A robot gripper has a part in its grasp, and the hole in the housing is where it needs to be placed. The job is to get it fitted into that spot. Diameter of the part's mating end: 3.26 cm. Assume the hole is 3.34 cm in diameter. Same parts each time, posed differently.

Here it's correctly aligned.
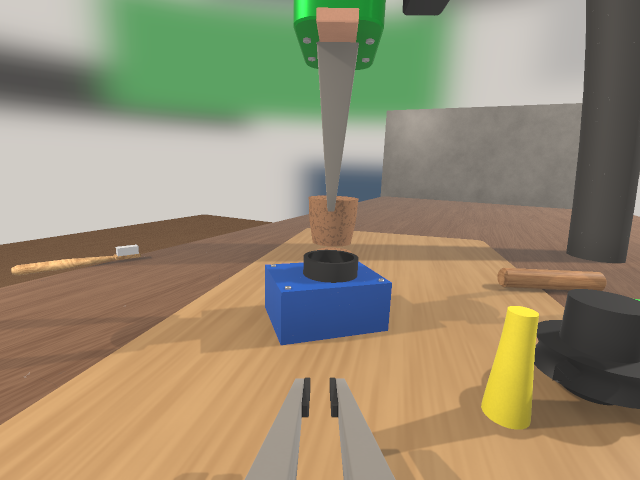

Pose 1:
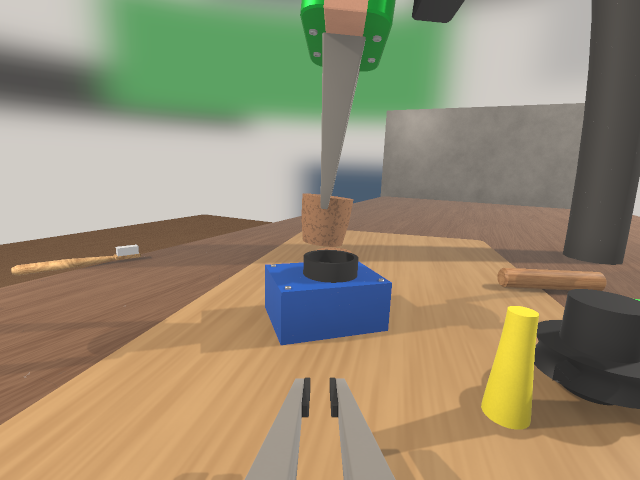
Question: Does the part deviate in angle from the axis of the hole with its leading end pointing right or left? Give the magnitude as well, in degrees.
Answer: left, 5°
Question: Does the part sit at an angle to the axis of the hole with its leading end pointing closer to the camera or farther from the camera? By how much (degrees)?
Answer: closer, 2°
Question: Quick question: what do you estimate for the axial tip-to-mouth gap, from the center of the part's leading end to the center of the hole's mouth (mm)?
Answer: 12 mm

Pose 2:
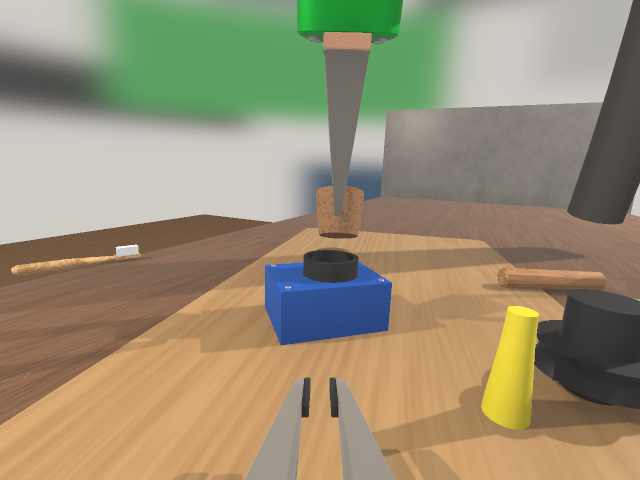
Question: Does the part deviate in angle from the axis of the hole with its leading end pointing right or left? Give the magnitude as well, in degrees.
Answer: 0°
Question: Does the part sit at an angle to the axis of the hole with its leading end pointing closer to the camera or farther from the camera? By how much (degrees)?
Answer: closer, 20°
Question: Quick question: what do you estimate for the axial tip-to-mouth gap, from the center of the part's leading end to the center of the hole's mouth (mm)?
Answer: 15 mm

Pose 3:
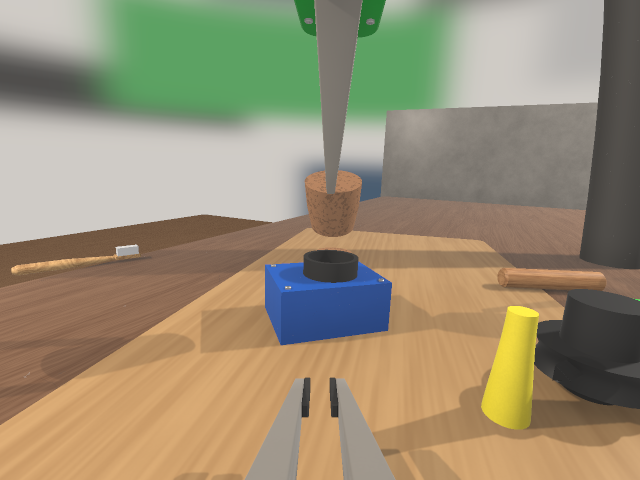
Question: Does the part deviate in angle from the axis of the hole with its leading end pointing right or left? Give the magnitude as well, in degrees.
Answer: right, 1°
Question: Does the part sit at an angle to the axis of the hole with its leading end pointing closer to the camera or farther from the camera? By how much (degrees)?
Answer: farther, 21°
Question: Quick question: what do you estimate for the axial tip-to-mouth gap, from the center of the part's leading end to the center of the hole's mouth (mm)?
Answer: 25 mm

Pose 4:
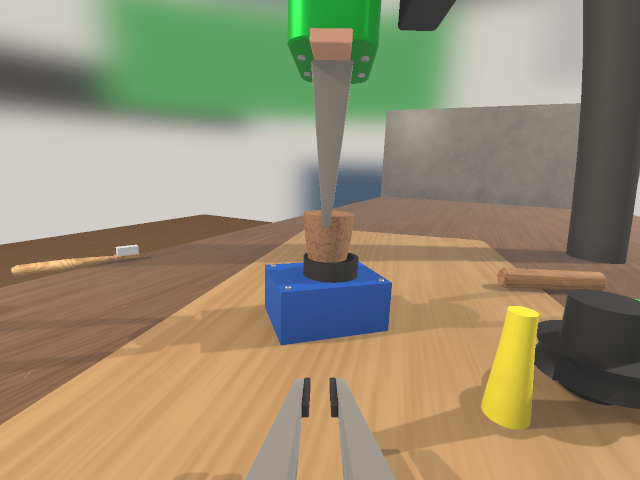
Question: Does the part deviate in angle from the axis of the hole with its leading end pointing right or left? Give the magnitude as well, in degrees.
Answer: 0°
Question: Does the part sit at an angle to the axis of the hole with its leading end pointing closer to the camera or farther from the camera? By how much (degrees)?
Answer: 0°
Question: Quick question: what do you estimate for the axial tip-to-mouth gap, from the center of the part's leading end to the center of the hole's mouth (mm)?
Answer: 0 mm

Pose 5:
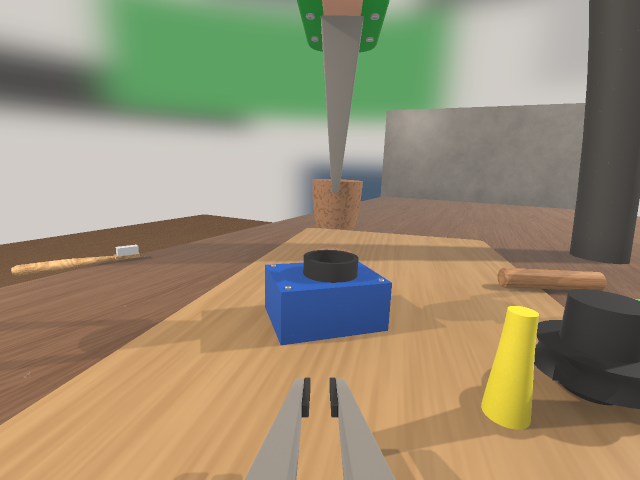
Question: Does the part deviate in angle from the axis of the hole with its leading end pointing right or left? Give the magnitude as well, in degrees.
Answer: 0°
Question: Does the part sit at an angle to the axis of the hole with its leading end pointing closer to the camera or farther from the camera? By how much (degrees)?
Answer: 0°
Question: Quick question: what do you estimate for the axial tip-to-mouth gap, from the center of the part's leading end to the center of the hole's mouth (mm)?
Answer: 23 mm

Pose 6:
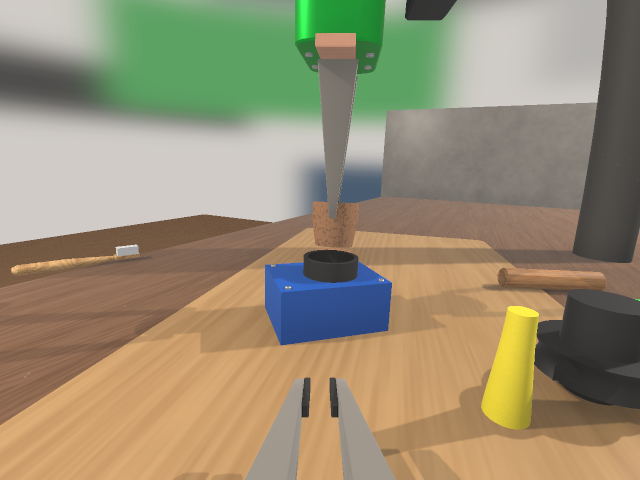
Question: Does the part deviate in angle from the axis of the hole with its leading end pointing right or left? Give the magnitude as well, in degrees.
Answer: 0°
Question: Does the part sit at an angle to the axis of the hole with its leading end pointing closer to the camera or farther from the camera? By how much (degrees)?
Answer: closer, 7°
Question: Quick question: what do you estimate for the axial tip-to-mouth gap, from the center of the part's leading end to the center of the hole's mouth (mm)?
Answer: 6 mm

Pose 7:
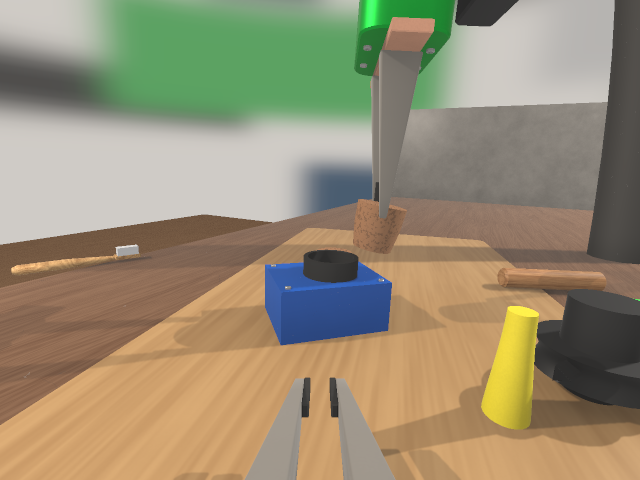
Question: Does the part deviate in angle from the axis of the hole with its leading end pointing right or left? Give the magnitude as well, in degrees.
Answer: left, 10°
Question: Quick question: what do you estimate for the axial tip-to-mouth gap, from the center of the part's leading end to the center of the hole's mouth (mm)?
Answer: 8 mm
